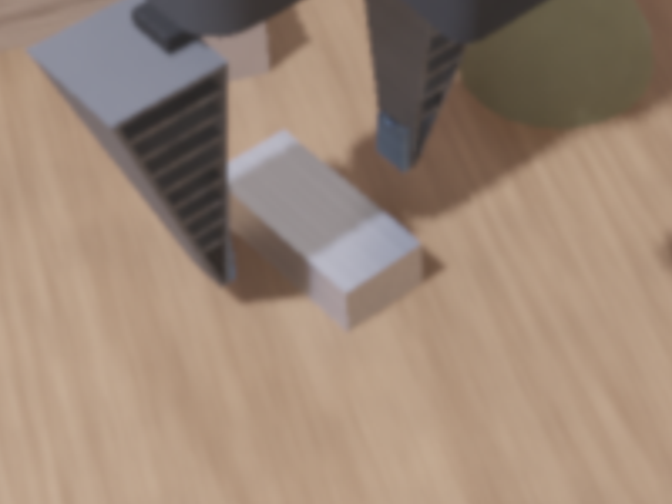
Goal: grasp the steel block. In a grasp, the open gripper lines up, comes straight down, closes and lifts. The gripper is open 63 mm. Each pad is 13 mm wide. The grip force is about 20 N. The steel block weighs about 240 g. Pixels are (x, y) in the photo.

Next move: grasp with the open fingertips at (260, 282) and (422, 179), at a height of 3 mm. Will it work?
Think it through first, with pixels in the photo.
Way in: clear.
The fingers overlap it by 14 mm from their tips.
Width at the pads: 27 mm
Once gripped, the pads press on it head-on.
Weight: about 240 g
Center of mass: (315, 228), 2 mm horizontally from the middle of where it's gripped
The pads can hold that.
Answer: Yes.
